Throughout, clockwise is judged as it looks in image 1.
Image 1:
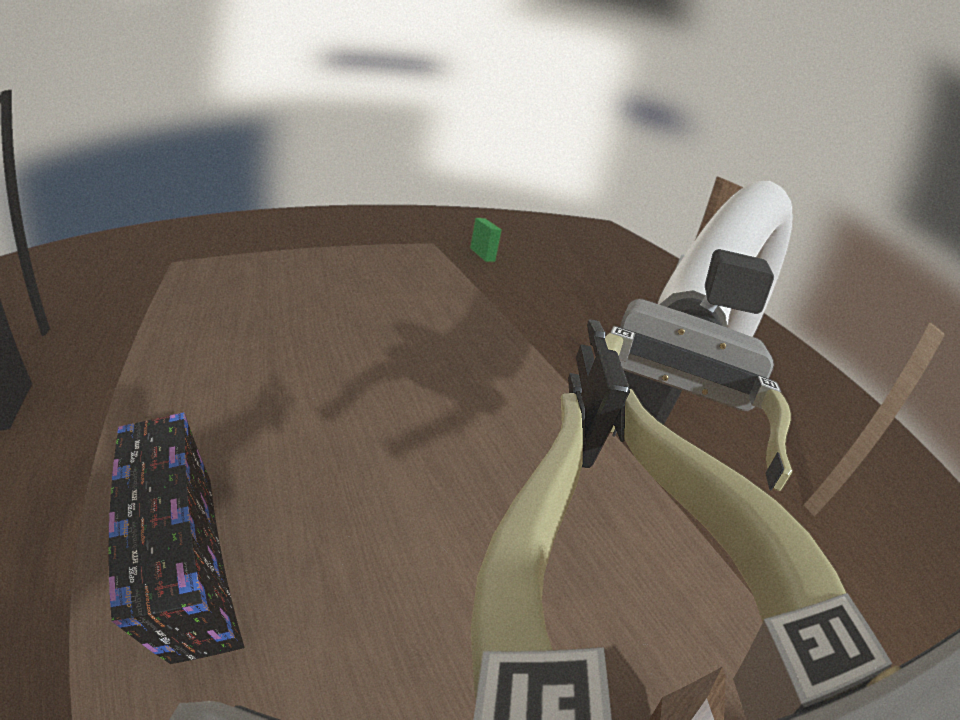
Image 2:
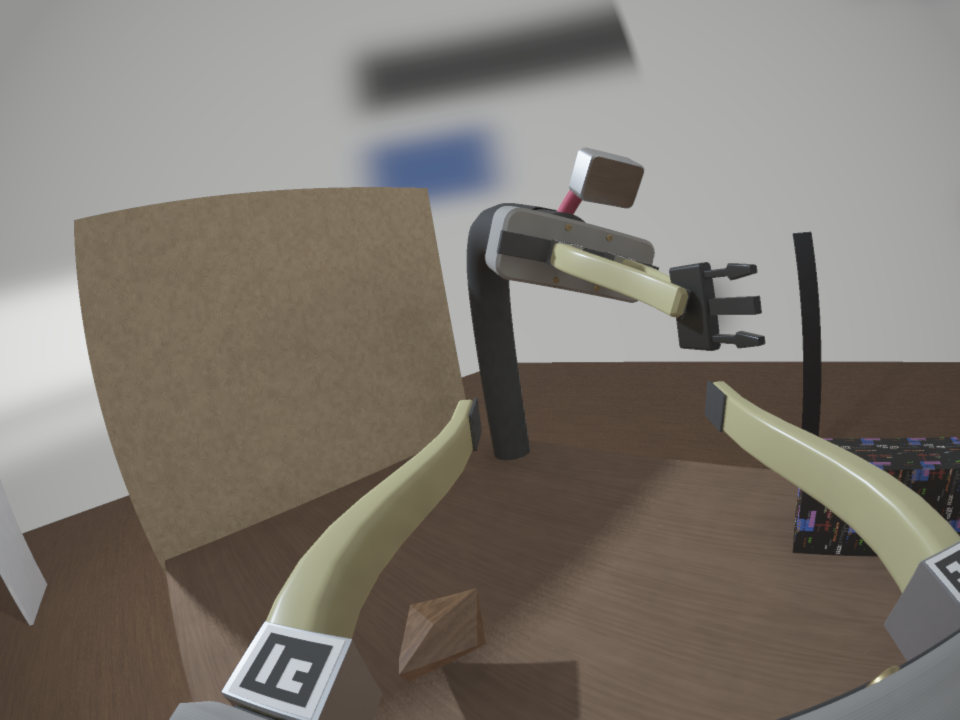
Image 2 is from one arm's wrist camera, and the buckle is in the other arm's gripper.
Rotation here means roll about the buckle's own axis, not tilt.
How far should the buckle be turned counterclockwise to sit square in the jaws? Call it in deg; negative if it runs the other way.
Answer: 18

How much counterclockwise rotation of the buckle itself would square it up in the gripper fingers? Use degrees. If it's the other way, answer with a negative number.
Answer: 18

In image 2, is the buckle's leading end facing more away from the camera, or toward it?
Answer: Toward
